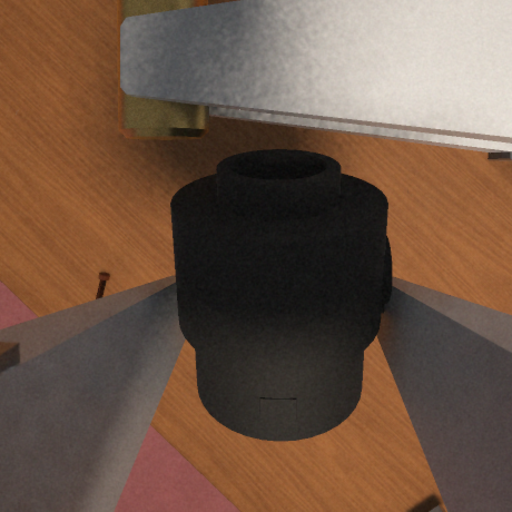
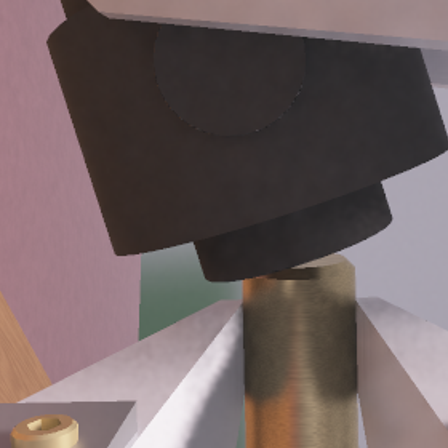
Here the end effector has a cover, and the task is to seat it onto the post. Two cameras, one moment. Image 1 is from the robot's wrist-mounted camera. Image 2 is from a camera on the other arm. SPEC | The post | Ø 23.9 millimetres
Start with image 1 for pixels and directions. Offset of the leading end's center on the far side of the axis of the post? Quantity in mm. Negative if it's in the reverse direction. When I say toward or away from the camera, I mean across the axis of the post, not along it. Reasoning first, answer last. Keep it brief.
Image 1: leading end at [278, 164], post at [164, 138]
Image 2: leading end at [299, 247], post at [298, 258]
Let g be the gap along the axis, d the offset away from image 1's camera, and s the offset to the right in image 1
s ≈ 30.3 mm
In image 1 it looks 7.0 mm out along the axis: 1.0 g + 0.05 d - 0.01 s = 7.0
In image 2 it looks 0.2 mm across the axis (right is positive): -0.99 d - 0.12 s = 0.2
Solving: g = 7.5 mm, d = -3.9 mm
Answer: -3.9
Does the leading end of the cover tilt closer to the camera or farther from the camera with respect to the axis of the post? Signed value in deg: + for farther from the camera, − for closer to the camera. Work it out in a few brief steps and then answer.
If it were straight, the cover would be seen about 90° from end-on
It's seen about 106° from end-on
Its rear end leans 106 - 90 = 16° farther from the camera, so its leading end points closer to the camera
Answer: -16
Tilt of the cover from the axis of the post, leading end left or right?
Left
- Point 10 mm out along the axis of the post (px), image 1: [164, 175]
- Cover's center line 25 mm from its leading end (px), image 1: [278, 250]
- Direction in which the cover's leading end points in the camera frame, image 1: [-0.01, -0.95, -0.31]
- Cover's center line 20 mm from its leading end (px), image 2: [263, 134]
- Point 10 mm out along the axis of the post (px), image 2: [297, 211]
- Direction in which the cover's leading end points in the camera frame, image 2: [0.30, 0.95, 0.02]
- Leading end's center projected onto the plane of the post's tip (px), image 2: [300, 290]
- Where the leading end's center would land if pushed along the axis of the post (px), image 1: [278, 137]
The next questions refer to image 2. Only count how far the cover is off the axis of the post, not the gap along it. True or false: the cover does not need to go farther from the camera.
False
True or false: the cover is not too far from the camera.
True
